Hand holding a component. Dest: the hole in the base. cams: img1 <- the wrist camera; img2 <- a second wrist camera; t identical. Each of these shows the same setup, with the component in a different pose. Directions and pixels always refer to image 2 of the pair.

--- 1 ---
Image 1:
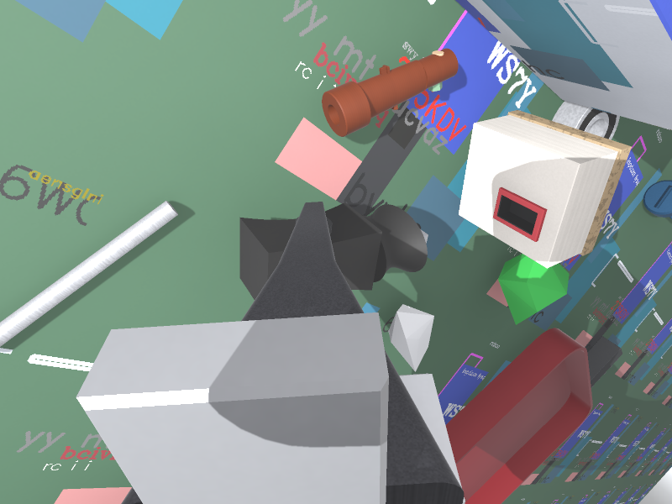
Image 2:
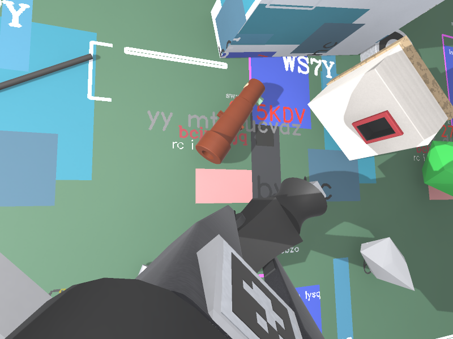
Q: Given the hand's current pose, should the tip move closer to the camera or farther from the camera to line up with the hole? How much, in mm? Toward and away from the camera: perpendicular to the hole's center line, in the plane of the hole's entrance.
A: closer, 9.0 mm
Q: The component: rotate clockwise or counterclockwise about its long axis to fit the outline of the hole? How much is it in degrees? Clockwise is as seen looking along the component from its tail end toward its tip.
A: 0°
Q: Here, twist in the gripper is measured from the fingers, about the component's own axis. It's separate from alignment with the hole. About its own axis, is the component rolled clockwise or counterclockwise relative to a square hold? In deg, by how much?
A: 0°
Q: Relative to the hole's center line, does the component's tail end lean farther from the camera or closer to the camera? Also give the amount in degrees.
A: closer, 3°

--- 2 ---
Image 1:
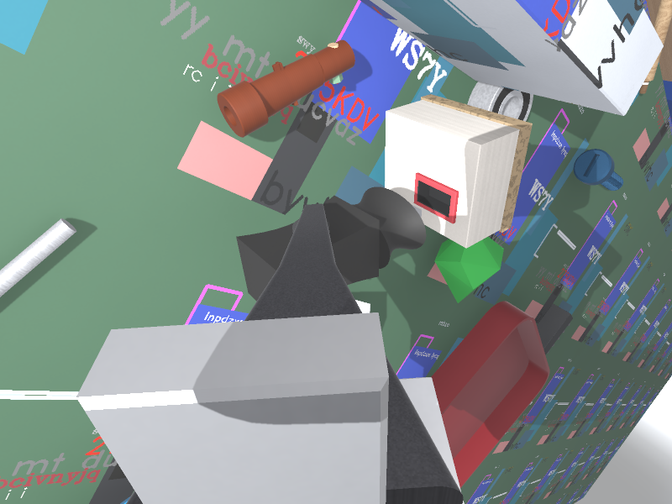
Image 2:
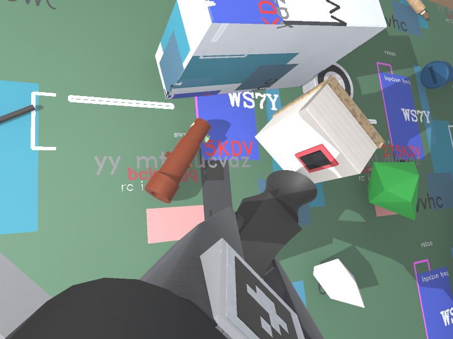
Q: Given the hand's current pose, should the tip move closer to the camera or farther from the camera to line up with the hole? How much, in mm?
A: farther, 5.2 mm
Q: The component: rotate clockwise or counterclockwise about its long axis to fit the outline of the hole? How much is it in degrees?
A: 0°
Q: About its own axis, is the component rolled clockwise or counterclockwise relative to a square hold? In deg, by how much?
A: 0°
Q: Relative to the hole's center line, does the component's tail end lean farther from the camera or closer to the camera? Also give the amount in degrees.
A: closer, 3°

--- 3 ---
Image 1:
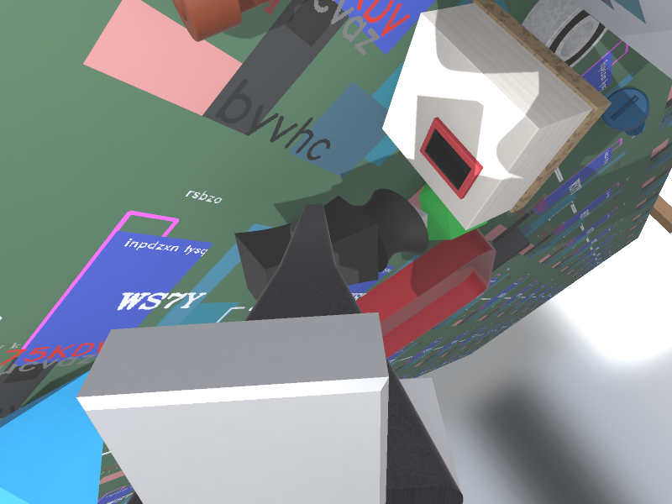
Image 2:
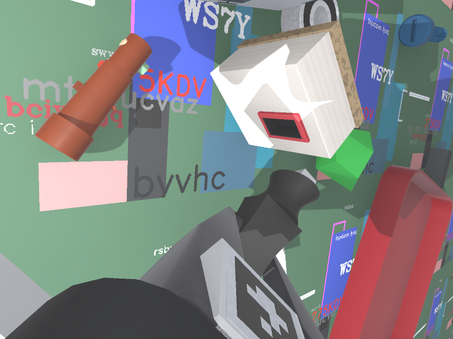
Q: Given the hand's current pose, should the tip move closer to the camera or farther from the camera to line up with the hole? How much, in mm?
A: closer, 21.1 mm
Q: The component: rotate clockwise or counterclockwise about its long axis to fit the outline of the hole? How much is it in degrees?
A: clockwise, 25°
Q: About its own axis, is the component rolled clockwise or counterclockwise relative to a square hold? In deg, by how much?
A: 0°
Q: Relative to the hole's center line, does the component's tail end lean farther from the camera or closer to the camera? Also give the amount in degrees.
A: 0°
